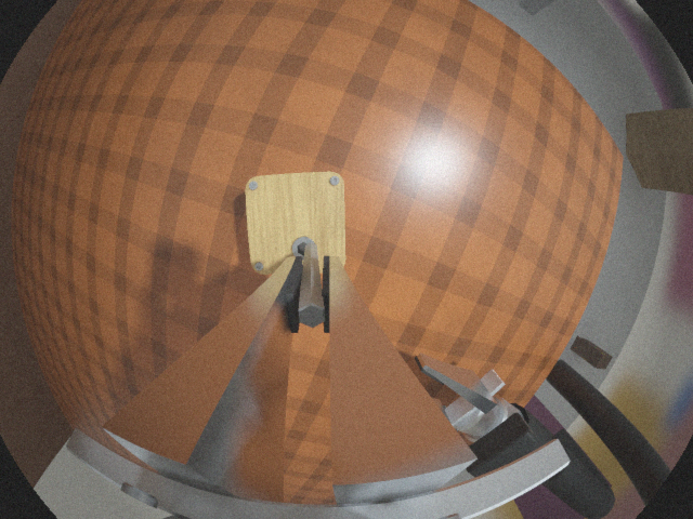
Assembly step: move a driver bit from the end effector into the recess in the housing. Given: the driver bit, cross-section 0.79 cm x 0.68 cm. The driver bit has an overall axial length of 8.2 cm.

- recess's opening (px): [303, 249]
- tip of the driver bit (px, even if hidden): [311, 248]
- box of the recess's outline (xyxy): [297, 242, 310, 255]
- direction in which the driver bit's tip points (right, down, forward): [-0.14, -0.26, 0.96]
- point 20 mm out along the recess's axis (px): [299, 256]
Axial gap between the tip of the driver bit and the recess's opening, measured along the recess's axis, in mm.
Can't tell exactly when looking along the axis: probably 0 to 6 mm. A side view would settle it.
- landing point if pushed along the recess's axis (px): [311, 248]
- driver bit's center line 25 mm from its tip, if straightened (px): [307, 258]
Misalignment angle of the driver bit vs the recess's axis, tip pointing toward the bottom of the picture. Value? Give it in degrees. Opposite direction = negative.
-1
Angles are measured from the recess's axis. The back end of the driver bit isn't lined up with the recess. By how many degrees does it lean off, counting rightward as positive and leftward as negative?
+4°
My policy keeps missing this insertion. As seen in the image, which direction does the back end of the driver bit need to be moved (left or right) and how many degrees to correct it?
Left, 4 degrees
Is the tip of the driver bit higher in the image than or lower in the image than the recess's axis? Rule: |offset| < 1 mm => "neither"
neither
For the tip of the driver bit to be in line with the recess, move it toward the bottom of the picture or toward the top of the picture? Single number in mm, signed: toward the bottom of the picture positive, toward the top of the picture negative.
0.3
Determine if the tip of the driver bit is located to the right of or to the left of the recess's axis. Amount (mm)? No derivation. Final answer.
right, 4.5 mm
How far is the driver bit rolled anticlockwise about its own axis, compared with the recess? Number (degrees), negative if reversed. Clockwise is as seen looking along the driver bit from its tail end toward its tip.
-1
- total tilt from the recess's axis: 5°
